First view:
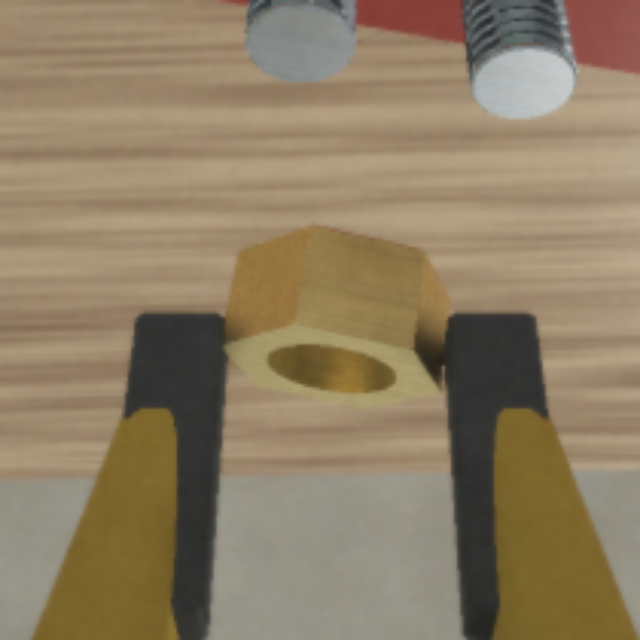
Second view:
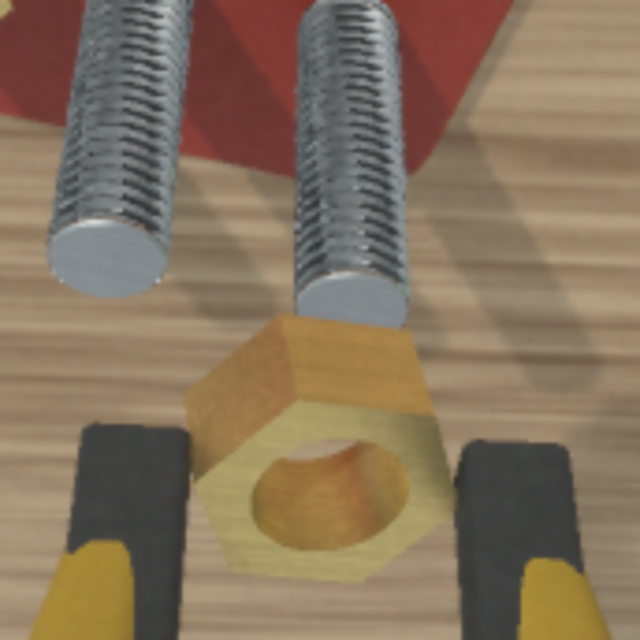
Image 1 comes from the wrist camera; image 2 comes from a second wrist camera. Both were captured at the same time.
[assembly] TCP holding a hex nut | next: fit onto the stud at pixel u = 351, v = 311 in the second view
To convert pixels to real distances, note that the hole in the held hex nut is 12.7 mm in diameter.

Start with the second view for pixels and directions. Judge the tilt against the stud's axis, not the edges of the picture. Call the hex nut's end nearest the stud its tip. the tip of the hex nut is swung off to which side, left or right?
left

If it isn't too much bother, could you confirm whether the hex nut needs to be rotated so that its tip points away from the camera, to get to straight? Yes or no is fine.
No

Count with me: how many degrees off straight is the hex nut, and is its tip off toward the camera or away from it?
10.9 degrees, away from the camera.

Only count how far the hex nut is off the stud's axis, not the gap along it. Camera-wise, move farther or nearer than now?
Farther

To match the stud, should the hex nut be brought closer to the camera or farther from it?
Farther

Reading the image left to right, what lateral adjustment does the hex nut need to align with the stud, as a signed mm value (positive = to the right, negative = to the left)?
+4 mm

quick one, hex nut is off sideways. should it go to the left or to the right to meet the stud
to the right
